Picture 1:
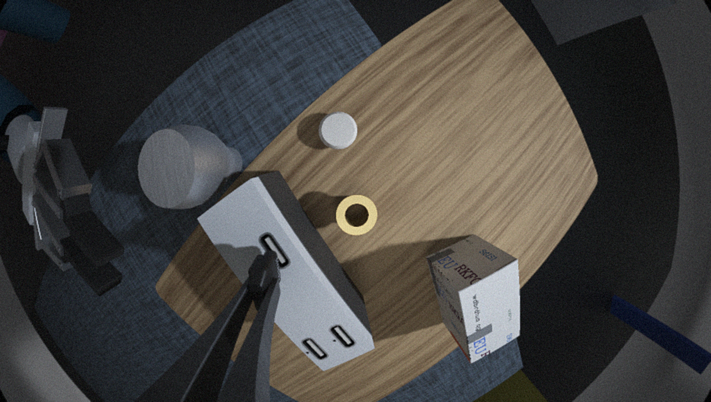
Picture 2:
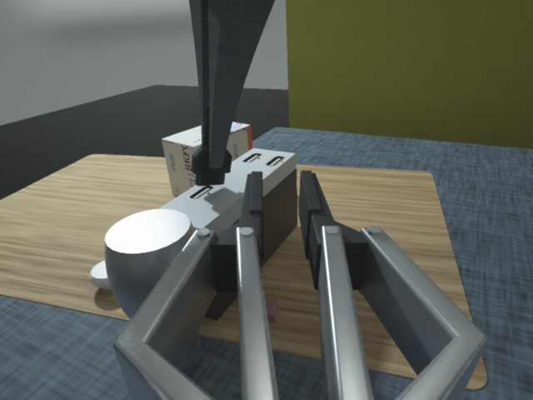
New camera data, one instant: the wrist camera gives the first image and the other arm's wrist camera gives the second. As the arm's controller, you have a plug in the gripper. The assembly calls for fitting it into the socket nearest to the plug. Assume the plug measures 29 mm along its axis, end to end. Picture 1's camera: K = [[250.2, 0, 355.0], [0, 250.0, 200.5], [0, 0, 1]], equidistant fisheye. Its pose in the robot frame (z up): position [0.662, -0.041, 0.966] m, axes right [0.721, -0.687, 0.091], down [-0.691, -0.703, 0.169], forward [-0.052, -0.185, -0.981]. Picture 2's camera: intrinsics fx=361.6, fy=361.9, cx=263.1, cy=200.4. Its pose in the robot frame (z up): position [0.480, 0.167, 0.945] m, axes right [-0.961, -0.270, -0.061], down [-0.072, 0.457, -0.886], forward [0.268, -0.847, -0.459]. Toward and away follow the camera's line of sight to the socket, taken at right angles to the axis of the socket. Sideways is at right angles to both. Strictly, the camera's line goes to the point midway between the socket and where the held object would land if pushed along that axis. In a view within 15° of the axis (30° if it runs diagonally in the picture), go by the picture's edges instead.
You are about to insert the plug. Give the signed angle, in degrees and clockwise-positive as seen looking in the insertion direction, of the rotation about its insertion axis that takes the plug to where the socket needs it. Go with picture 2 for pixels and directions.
-32°
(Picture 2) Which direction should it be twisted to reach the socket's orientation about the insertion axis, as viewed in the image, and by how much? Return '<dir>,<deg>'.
counterclockwise,32
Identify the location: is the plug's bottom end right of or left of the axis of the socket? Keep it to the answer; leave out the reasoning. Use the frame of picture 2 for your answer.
right
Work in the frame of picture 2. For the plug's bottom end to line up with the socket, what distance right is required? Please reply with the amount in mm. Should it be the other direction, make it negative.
-7.2
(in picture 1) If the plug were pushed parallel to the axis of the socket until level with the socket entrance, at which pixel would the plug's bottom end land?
(274, 262)
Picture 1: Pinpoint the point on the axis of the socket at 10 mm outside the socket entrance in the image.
(270, 257)
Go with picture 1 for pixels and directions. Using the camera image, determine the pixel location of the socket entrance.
(274, 251)
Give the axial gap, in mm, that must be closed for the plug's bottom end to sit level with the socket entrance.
5.3 mm
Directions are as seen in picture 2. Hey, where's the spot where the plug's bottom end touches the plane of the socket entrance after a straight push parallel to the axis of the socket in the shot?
(210, 189)
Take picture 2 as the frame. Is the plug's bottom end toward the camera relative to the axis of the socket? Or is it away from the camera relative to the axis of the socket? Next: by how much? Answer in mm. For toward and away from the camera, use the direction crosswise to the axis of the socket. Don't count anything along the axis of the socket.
away, 1.9 mm
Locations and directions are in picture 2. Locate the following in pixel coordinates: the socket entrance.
(201, 192)
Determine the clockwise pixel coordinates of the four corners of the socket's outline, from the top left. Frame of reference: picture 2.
(187, 197), (206, 185), (214, 187), (196, 199)
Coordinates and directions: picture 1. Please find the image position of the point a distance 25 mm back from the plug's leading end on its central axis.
(260, 294)
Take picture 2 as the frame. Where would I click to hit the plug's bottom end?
(209, 183)
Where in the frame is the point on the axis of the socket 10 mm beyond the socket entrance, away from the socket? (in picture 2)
(199, 180)
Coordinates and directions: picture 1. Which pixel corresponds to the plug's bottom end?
(273, 266)
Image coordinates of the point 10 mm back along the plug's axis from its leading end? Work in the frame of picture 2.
(211, 171)
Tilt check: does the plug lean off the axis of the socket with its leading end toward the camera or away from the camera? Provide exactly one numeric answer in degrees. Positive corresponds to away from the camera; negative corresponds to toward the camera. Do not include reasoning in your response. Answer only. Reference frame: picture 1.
-12
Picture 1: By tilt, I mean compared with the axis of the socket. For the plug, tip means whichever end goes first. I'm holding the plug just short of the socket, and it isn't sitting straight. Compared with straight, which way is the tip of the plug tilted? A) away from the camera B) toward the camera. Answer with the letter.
B
